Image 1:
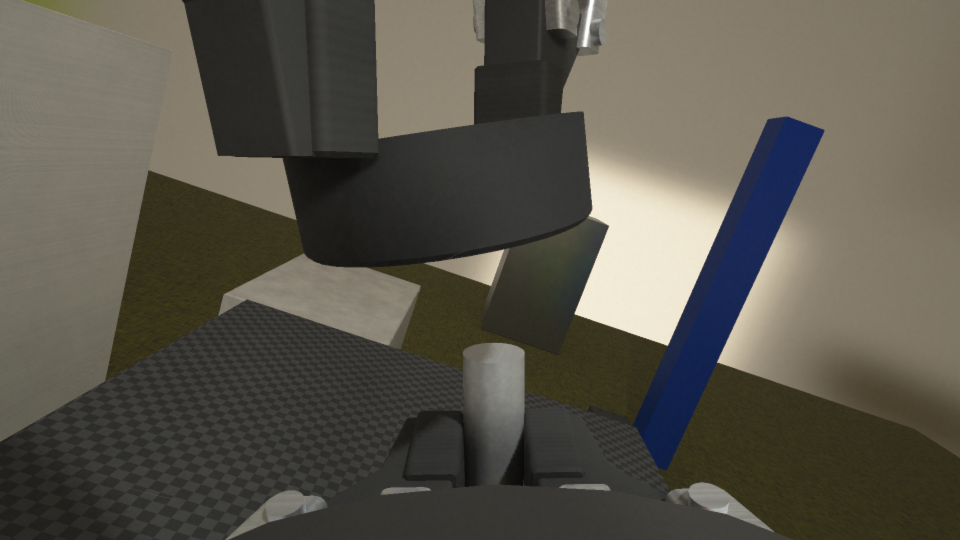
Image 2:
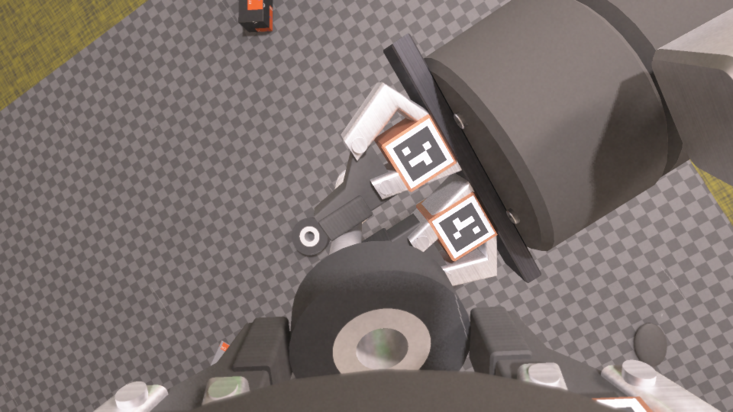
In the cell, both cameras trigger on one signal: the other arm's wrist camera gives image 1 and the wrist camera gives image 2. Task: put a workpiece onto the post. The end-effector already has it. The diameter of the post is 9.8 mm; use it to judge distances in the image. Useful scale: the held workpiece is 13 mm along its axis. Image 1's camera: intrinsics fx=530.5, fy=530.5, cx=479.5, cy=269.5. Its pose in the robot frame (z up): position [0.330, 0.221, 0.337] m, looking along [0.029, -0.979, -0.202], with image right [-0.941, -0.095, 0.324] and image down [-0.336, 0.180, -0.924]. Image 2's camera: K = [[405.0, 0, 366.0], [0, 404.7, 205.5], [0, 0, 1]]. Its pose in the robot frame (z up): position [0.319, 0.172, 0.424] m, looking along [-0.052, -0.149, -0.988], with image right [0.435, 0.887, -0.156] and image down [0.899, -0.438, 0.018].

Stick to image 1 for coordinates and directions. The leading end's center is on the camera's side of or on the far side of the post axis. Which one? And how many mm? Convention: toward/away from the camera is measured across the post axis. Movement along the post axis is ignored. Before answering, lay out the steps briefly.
Image 1: leading end at [450, 230], post at [493, 352]
Image 2: leading end at [373, 310], post at [343, 266]
Let g be the gap along the axis, d the offset away from image 1's camera, and s the offset to the right in image 1
s ≈ -6.3 mm
In image 1 it looks 16.9 mm out along the axis: 0.94 g + 0.33 d + 0.01 s = 16.9
In image 2 it looks 8.5 mm across the axis (right is positive): -0.76 d - 0.65 s = 8.5
Solving: g = 20.1 mm, d = -5.8 mm
Answer: camera's side, 5.8 mm
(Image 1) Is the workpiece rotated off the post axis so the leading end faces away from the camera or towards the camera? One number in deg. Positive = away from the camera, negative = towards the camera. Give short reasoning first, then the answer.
If it were straight, the workpiece would be seen about 84° from end-on
It's seen about 81° from end-on
Its back end leans 84 - 81 = 3° towards the camera, so its leading end points away from the camera
Answer: 3
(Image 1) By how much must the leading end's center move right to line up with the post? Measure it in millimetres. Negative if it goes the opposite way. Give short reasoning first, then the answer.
Leading end at [450, 230], post at [493, 352]
Gap along the axis ≈ 20.0 mm
Pushed straight on, it lands at [452, 366]
Its miss has a component of 41.2 px left
Scale that way ≈ 6.55 px/mm
Offset = 41.2 / 6.55 = 6.3 mm
Answer: 6.3
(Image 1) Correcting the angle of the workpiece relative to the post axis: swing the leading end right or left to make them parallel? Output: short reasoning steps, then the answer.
Leading end at [450, 230]
10 mm back along its center line: [438, 158]
If it were straight, that would be at [448, 158]
The difference has a component of 9.9 px left
At about 7.34 px/mm, that's 9.9 / 7.34 = 1.3 mm
Its back end leans asin(1.3 / 10) = 7° that way, so its leading end points right
Answer: left
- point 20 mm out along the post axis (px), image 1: [493, 226]
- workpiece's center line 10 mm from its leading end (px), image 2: [380, 338]
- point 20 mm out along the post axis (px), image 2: [339, 303]
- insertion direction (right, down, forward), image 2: [0.00, -0.31, 0.95]
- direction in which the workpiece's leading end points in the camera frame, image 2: [-0.12, -0.39, 0.91]
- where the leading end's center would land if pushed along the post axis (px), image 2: [372, 272]
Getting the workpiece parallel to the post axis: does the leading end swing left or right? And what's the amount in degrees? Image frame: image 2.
right, 7°
